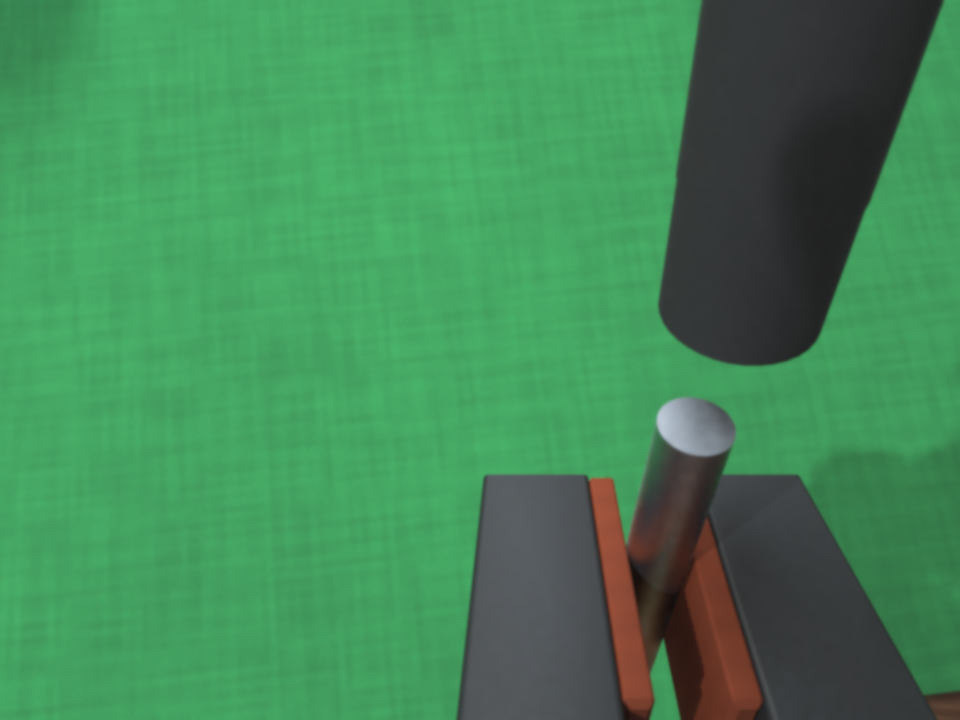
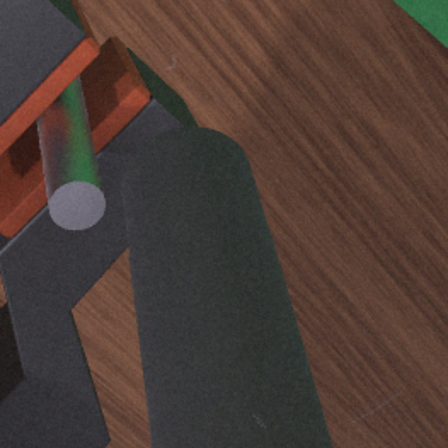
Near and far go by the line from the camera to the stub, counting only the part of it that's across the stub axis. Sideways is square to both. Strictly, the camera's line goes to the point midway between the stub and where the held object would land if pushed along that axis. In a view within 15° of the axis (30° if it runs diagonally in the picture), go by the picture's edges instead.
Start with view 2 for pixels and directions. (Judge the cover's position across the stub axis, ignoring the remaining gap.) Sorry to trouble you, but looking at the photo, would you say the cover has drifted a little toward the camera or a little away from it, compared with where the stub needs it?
toward
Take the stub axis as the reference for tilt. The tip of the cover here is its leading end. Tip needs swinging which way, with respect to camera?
Toward the camera.
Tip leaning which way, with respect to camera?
Away from the camera.
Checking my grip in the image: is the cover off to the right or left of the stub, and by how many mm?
Right, 9.8 mm
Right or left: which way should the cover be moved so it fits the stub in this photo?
left
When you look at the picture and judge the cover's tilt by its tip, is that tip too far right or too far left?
The tip is too far right.
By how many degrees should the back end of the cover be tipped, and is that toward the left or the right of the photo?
3°, toward the right.
